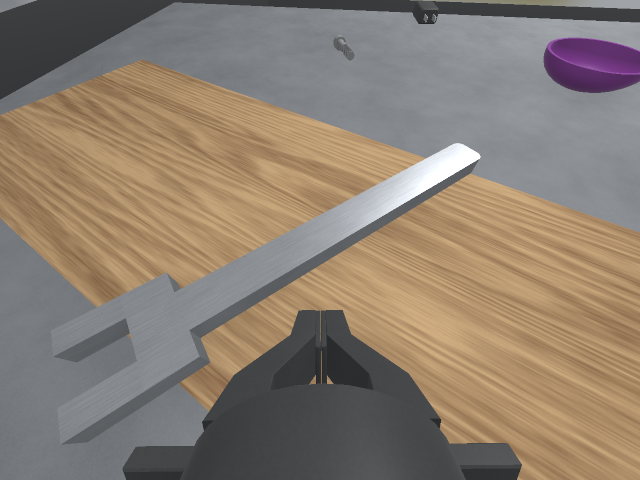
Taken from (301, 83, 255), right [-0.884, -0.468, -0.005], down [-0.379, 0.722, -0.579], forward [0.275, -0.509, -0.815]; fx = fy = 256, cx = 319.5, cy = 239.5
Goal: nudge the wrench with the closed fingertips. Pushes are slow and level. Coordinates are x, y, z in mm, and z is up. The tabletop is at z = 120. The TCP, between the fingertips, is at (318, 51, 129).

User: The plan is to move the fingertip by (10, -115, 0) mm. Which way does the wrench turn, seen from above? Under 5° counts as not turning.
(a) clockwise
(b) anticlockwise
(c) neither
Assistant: b

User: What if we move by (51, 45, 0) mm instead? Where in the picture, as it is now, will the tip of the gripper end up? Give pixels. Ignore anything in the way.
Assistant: (172, 364)
